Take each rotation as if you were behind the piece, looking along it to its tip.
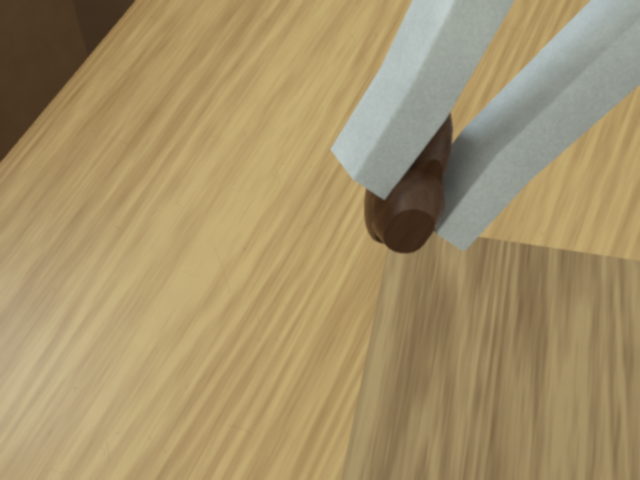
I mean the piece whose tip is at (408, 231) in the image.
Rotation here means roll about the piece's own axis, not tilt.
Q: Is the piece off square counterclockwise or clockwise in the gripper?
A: Clockwise
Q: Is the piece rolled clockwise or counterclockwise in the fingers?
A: Clockwise
